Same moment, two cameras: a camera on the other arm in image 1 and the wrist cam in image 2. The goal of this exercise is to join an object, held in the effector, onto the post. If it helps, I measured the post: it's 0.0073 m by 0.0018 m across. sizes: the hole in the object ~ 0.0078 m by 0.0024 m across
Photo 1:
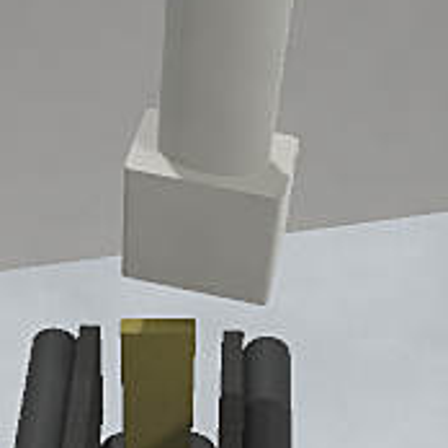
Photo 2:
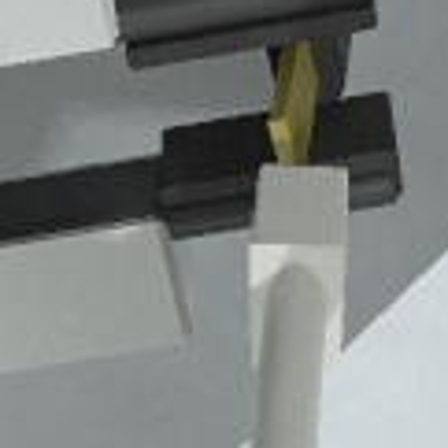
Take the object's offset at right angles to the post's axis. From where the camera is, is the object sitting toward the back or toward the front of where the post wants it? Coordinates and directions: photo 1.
back
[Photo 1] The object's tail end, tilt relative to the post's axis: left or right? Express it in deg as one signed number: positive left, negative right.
-2.4
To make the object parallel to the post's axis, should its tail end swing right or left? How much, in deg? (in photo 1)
left, 2.4°
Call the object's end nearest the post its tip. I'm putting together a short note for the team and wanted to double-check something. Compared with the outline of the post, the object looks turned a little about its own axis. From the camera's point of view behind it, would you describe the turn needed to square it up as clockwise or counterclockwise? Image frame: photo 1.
Counterclockwise
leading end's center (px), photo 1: x=202, y=262
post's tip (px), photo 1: x=158, y=325
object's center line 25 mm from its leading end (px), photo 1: x=224, y=36
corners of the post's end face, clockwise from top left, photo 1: x=120, y=319, x=195, y=318, x=196, y=332, x=120, y=333
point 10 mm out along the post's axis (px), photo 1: x=158, y=252
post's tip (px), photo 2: x=285, y=154
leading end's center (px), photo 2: x=303, y=227
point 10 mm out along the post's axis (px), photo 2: x=276, y=207
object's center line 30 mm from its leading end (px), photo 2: x=285, y=426
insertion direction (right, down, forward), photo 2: [0.07, -0.66, 0.75]
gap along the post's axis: 7 mm
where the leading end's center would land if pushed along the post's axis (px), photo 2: x=309, y=188
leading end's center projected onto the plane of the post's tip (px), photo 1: x=200, y=315
